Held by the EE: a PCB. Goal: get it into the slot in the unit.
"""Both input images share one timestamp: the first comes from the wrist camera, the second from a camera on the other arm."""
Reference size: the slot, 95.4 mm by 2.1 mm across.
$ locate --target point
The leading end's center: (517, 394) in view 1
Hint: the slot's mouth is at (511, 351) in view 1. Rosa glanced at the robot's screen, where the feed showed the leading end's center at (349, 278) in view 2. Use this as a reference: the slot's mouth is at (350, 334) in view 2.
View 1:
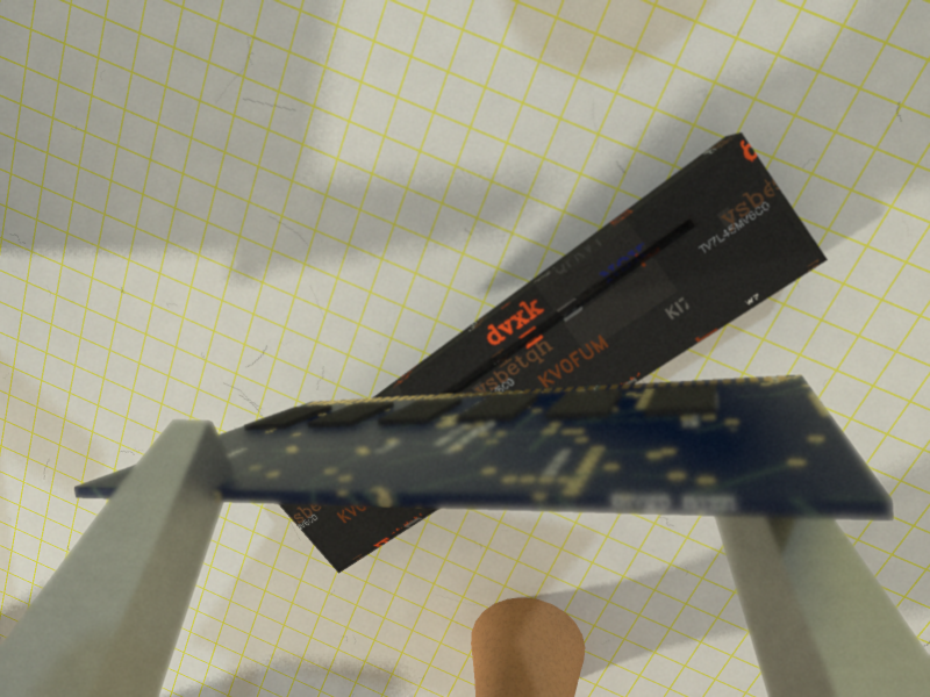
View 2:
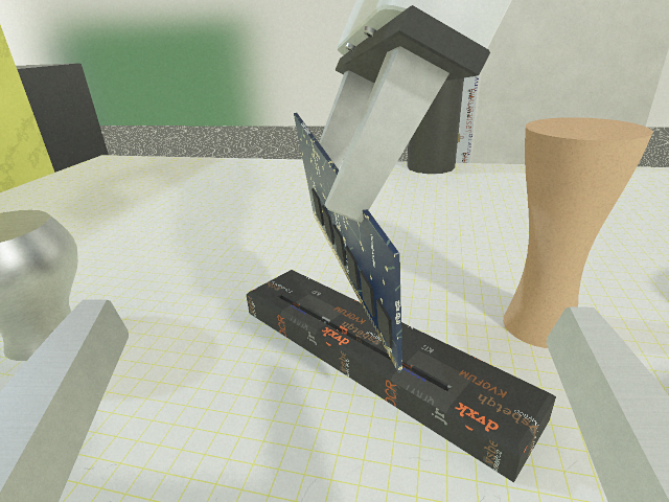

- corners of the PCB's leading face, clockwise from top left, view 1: (320, 400), (784, 375), (784, 385), (322, 407)
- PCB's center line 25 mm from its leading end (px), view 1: (467, 428)
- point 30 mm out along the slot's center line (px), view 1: (499, 395)
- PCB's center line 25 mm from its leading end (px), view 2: (342, 232)
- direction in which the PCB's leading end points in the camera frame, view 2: [0.12, 0.73, 0.67]
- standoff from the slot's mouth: 26.6 mm
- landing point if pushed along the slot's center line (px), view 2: (351, 329)
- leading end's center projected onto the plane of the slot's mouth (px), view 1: (524, 354)

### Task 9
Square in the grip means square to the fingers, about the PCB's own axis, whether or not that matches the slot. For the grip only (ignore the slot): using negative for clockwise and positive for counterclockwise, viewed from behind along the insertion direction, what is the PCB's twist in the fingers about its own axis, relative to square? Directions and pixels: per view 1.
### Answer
9°

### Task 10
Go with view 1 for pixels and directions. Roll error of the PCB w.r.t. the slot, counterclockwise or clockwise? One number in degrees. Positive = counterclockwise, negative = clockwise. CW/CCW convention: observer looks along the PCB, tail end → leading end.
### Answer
-29

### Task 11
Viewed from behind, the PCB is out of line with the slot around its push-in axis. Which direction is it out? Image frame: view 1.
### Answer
Clockwise

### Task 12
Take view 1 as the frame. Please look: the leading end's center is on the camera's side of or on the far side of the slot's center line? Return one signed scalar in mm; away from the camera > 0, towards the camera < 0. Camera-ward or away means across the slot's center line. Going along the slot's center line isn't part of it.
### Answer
0.1

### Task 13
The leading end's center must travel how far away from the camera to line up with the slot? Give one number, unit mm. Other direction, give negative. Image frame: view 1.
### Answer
-0.1

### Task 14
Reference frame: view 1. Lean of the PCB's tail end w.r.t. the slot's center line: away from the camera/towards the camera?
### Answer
towards

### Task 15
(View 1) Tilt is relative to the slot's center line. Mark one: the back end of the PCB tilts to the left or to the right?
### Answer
left

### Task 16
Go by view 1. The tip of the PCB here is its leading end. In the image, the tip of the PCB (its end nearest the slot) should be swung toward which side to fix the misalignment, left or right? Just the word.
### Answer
left

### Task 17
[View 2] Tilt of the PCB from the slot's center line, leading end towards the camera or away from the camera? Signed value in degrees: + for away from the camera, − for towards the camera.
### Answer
15

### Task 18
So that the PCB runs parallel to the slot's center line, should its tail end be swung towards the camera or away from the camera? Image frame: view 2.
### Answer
away

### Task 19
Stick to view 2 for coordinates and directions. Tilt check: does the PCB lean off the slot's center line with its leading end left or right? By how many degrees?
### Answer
4° right
